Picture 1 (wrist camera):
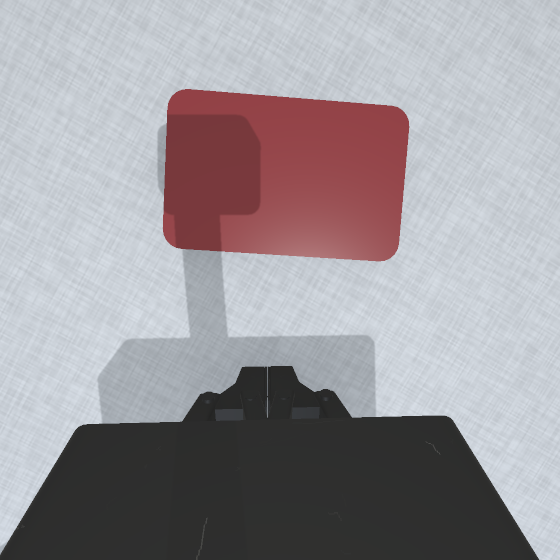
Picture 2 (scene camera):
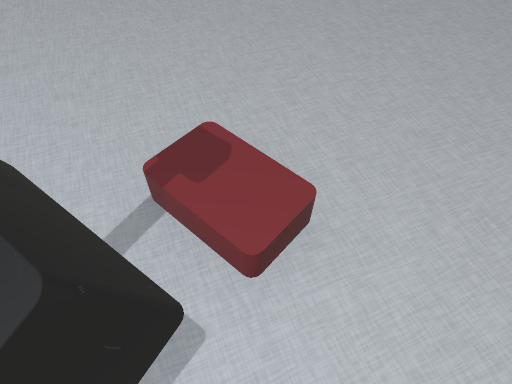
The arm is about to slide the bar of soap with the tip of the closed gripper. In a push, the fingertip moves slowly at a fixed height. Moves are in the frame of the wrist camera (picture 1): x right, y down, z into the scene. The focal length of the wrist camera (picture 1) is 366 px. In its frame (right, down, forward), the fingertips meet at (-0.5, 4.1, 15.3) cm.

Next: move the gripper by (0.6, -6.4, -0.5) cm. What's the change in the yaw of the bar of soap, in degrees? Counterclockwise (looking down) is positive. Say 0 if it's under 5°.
0

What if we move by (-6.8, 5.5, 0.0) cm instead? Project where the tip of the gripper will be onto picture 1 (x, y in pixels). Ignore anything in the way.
(103, 508)
